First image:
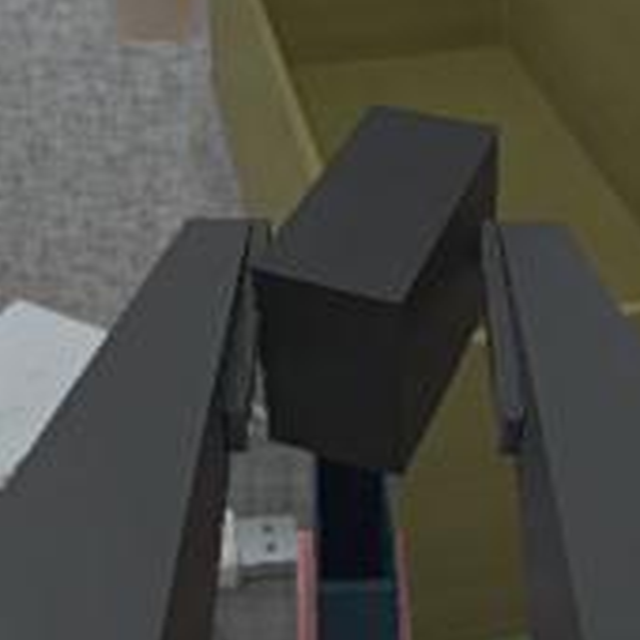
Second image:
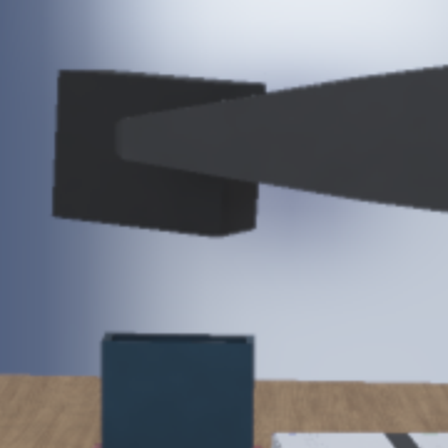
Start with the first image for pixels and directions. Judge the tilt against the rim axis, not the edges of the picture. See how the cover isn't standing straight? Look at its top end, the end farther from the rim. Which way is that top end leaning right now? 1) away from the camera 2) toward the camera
2
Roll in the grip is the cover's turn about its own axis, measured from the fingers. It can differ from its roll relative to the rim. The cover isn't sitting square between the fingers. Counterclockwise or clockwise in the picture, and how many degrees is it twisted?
Clockwise, 21°
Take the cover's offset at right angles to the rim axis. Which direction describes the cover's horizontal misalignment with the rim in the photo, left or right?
Right
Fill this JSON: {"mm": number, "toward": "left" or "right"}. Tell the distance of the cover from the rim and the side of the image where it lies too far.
{"mm": 3.1, "toward": "right"}
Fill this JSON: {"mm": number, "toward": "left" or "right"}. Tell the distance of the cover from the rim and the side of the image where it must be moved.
{"mm": 3.1, "toward": "left"}
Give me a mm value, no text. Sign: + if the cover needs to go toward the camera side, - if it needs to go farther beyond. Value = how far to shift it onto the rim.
3.7
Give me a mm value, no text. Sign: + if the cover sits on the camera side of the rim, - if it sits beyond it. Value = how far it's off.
-3.7
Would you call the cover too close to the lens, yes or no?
No
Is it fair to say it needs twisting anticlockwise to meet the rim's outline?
Yes
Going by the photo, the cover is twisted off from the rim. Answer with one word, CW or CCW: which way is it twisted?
CW
